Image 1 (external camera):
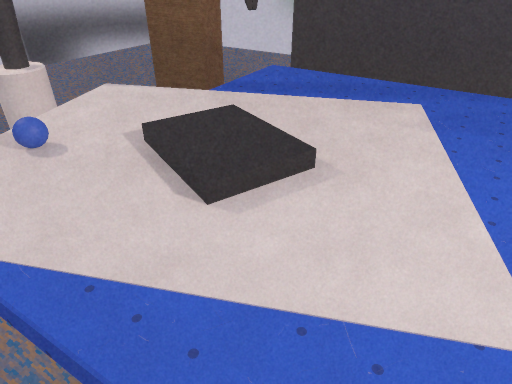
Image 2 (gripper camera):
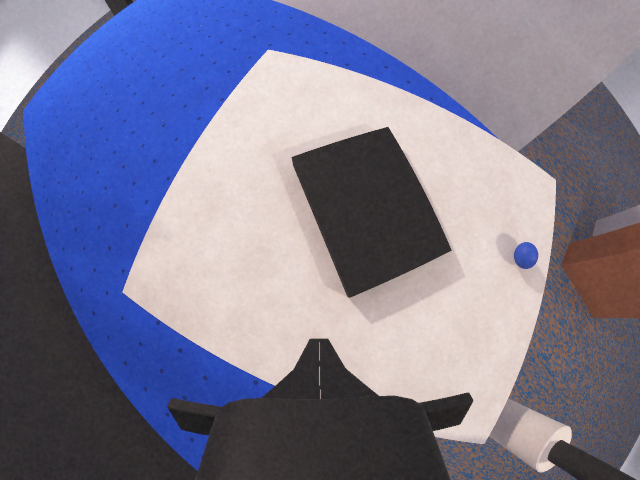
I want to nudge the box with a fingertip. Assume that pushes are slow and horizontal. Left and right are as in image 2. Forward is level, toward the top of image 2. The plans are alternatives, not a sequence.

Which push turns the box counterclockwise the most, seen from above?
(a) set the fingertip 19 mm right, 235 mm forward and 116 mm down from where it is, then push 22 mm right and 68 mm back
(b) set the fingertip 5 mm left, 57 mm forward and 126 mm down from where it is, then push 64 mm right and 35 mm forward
(b)

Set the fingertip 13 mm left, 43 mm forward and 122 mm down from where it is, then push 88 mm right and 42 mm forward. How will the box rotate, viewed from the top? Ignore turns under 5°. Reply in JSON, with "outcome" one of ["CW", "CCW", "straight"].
{"outcome": "CCW"}

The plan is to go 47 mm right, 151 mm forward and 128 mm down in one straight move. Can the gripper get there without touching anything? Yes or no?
No

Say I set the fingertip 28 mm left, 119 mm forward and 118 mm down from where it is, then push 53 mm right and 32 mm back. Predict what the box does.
It slides, and turns counterclockwise by about 15° (seen from above).

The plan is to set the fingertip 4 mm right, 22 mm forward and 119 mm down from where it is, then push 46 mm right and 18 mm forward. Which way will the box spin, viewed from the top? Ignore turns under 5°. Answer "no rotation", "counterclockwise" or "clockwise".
counterclockwise

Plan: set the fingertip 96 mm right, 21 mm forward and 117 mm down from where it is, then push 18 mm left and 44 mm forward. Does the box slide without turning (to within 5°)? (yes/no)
yes

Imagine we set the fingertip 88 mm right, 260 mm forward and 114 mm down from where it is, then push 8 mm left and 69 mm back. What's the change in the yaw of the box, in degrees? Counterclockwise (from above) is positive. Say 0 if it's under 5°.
0

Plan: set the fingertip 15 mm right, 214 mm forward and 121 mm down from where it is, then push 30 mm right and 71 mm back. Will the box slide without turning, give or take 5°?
Yes.
